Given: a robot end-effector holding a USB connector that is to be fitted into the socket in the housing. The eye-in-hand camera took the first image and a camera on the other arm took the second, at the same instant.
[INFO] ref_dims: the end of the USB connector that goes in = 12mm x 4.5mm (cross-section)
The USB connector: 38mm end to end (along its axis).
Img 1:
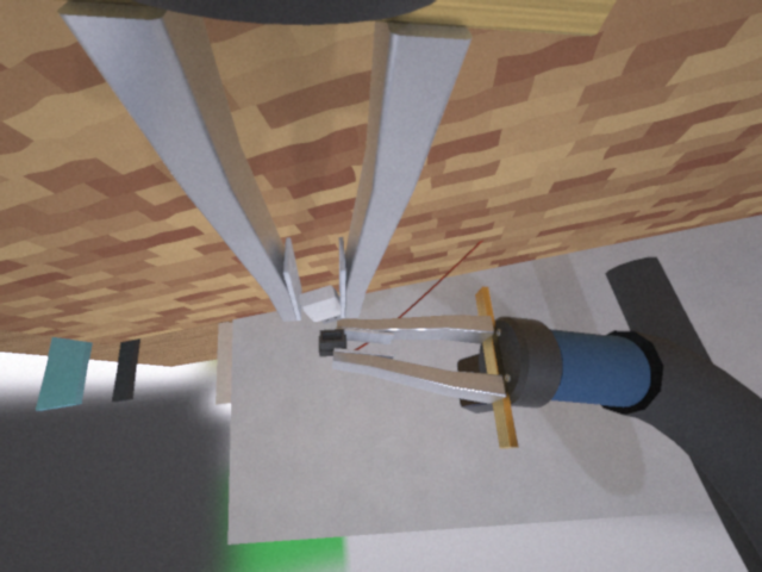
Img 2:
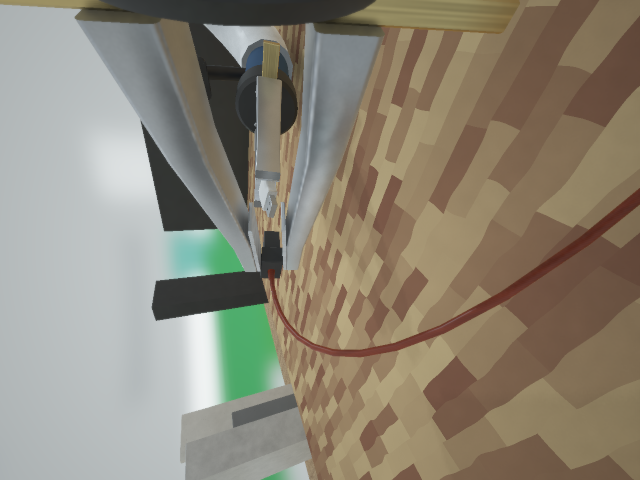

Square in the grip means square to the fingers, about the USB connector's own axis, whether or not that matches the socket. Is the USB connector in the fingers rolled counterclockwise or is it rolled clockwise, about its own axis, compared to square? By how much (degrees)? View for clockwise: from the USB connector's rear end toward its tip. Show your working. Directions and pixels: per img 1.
Across its tip, its midline runs from (323, 321) to (342, 315)
Square in the fingers, that would run from (323, 319) to (342, 317)
So it's rolled about 12° counterclockwise
Answer: Counterclockwise, 12 deg

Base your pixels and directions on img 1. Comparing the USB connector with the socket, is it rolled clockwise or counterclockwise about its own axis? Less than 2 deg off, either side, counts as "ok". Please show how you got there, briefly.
Across its tip, its midline runs from (323, 321) to (342, 315)
Matched to the socket, that would run from (323, 319) to (342, 317)
So it's rolled about 11° counterclockwise
Answer: Counterclockwise

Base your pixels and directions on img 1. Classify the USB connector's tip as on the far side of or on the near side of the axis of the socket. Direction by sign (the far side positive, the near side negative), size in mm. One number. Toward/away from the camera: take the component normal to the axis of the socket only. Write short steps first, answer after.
Img 1: tip at (332, 318), socket at (332, 335)
Img 2: tip at (272, 211), socket at (270, 239)
Let g be the gap along the axis, d the offset away from img 1's camera, and s the offset to the right in img 1
s ≈ 1.2 mm
In img 1 it looks 10.5 mm out along the axis: 0.38 g + 0.92 d - 0.01 s = 10.5
In img 2 it looks 19.8 mm out along the axis: 0.8 g - 0.08 d + 0.59 s = 19.8
Solving: g = 24.0 mm, d = 1.5 mm
Answer: 1.5

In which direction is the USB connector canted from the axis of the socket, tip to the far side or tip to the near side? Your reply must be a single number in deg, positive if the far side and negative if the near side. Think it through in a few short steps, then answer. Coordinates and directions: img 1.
Tip at (332, 318)
30 mm back along its center line: (320, 301)
If it were straight, that would be at (331, 293)
The difference has a component of 6.6 px to the near side
At about 1.69 px/mm, that's 6.6 / 1.69 = 3.9 mm
Its rear end leans asin(3.9 / 30) = 7° that way, so its tip points to the far side
Answer: 7

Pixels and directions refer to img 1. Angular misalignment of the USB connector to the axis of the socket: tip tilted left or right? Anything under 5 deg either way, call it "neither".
Right

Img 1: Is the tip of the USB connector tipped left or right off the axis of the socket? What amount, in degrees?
Right, 11 deg

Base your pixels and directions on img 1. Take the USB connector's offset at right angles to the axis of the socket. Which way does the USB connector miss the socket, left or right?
right

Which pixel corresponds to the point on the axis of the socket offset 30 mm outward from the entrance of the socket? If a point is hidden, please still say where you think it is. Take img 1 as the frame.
(330, 316)

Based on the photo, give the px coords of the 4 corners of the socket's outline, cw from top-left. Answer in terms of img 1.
(322, 332), (341, 331), (341, 338), (322, 339)

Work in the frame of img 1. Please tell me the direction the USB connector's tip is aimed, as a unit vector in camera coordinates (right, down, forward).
[0.10, 0.37, 0.93]

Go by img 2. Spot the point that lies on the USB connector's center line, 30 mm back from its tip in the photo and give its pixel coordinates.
(266, 188)

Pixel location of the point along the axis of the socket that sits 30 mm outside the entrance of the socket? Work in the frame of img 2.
(270, 206)

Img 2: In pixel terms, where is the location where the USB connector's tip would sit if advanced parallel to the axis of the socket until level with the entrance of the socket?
(273, 238)

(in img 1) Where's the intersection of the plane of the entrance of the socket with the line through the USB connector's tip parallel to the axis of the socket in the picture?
(333, 333)
